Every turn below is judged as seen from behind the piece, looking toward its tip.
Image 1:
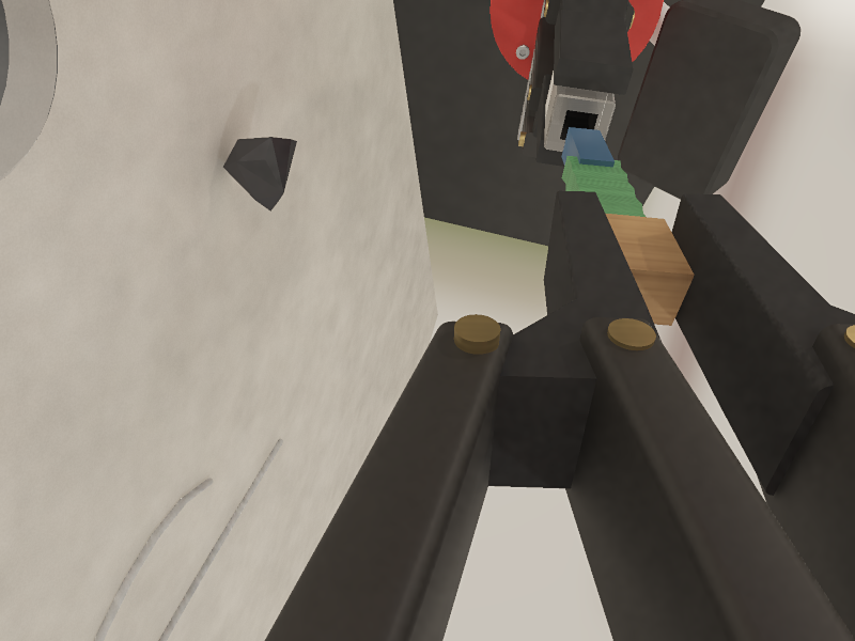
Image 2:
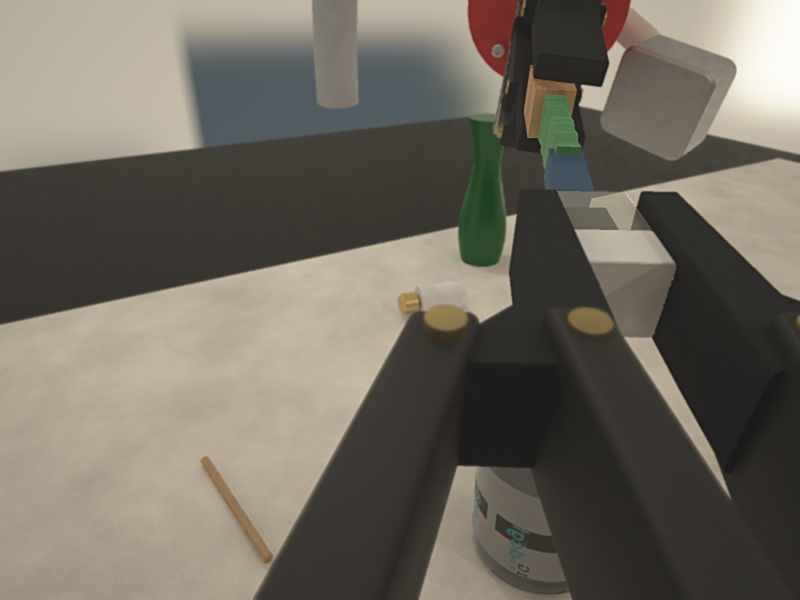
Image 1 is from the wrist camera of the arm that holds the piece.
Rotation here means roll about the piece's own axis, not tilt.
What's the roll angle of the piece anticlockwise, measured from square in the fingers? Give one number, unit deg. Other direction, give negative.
-4

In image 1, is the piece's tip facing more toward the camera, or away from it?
Away
